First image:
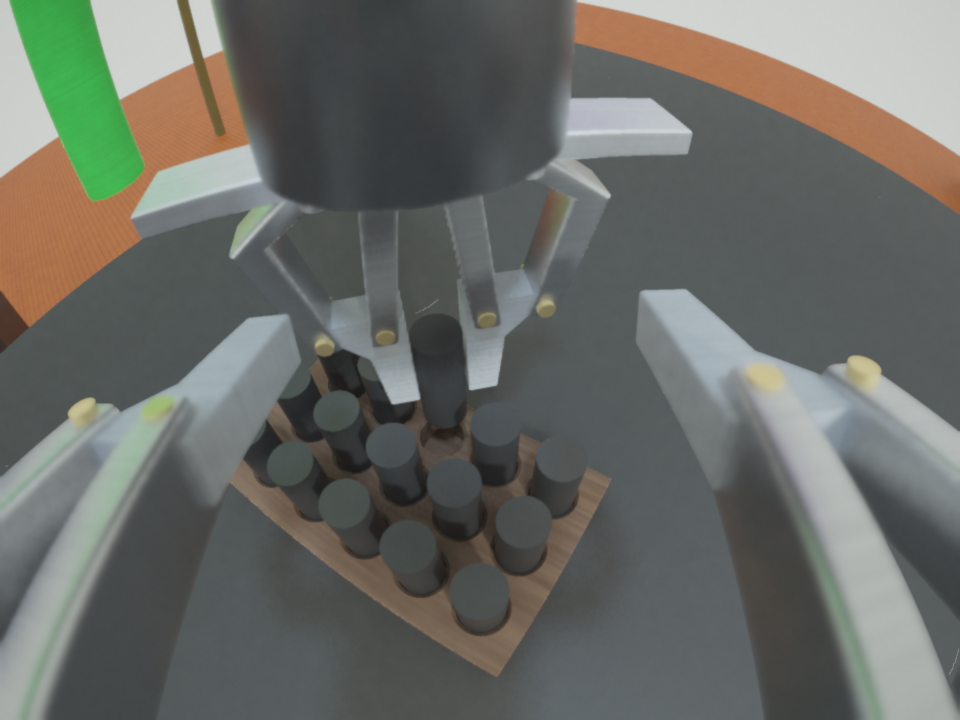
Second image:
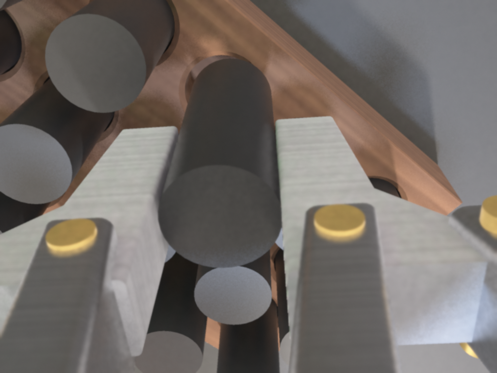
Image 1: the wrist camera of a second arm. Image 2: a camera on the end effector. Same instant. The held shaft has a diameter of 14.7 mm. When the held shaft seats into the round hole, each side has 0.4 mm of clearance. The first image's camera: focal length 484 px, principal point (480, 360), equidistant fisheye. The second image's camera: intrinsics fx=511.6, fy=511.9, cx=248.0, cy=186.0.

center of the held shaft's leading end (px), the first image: (445, 409)
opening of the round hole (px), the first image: (441, 434)
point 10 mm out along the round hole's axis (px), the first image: (439, 419)
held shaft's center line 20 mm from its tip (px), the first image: (440, 374)
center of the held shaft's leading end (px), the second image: (231, 98)
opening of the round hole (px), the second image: (222, 94)
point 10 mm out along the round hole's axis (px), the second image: (219, 112)
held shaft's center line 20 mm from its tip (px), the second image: (226, 147)
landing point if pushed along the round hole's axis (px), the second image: (233, 78)
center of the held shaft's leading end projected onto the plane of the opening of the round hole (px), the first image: (447, 425)

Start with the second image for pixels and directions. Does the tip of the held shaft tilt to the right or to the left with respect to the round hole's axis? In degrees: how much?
left, 1 deg

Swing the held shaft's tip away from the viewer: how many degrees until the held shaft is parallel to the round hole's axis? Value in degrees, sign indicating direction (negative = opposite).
1

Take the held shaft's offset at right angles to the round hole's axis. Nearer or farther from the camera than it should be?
nearer

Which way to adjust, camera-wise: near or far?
Far.
